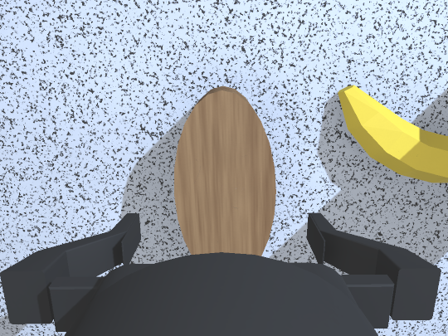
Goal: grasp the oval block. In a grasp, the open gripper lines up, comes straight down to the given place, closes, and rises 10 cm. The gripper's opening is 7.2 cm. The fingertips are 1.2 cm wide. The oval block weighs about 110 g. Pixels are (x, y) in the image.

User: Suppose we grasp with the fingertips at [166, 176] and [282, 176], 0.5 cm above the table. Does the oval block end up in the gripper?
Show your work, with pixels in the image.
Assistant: Way in: clear.
The fingers overlap it by 3.3 cm from their tips.
Width at the pads: 5.3 cm
Once gripped, the pads press on it head-on.
Weight: about 110 g
Center of mass: [225, 182], 0.1 cm horizontally from the middle of where it's gripped
The pads can hold that.
Answer: Yes
